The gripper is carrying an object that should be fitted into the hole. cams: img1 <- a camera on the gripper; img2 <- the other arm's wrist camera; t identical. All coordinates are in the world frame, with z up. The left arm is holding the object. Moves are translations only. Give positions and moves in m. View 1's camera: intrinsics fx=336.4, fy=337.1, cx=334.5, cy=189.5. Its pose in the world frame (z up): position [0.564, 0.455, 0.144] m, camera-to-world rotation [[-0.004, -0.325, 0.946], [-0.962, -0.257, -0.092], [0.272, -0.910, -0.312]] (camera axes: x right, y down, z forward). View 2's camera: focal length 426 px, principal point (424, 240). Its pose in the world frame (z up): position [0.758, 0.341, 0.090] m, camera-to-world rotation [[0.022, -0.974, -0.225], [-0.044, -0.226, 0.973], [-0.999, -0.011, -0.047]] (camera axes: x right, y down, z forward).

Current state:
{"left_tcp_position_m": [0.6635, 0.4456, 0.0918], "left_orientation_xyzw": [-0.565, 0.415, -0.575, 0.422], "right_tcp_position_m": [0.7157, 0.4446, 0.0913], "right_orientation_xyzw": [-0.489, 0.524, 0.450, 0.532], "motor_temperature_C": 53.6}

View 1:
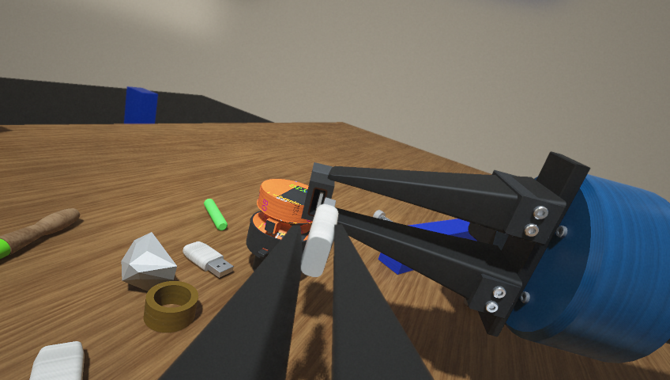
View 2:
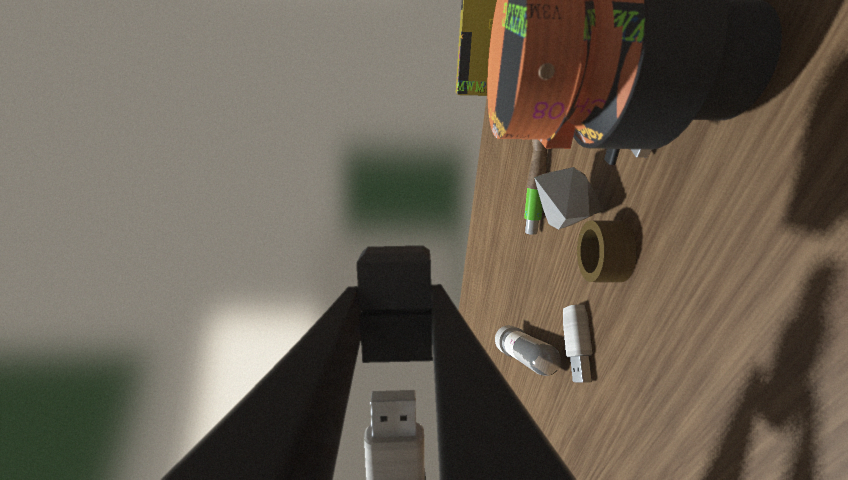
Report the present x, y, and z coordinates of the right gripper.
[0.7157, 0.4446, 0.0913]

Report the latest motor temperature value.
53.6 C

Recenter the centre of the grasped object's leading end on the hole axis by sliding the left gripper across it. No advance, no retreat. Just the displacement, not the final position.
[0.0001, 0.0041, -0.0017]
